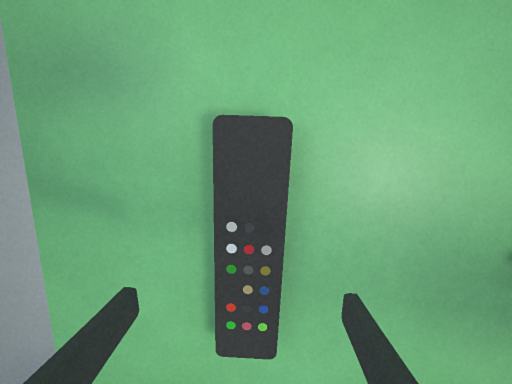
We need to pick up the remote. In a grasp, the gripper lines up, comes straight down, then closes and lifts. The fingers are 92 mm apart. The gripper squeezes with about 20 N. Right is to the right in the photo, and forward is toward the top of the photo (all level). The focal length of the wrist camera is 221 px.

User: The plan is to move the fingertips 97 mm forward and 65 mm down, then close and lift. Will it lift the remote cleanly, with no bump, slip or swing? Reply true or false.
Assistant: false

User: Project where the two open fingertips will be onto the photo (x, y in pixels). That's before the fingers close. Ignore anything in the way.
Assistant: (175, 96) and (321, 96)
